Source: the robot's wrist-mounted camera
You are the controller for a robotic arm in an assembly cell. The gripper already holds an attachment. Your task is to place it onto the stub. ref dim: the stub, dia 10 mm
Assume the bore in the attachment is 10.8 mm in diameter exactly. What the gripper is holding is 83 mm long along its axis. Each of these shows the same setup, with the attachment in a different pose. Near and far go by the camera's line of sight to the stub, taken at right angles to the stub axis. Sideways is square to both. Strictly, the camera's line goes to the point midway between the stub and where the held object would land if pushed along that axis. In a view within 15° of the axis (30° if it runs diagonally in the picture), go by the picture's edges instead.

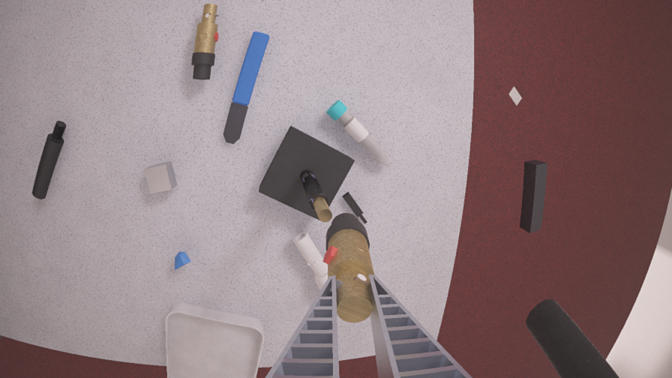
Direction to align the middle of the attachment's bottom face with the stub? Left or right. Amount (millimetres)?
8.7 mm left
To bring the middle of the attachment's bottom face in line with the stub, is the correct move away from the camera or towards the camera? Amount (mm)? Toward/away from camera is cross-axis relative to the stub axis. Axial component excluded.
6.1 mm towards
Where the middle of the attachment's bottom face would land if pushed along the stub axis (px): (340, 217)

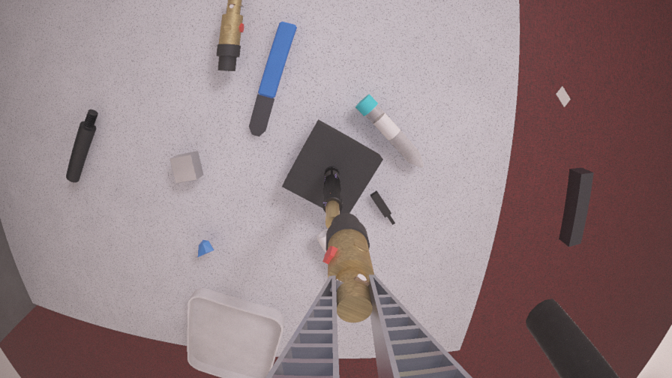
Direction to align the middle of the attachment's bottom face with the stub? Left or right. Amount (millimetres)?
8.2 mm left
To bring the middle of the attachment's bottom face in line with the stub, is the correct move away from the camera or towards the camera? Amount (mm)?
1.4 mm towards
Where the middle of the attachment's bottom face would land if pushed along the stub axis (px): (345, 224)
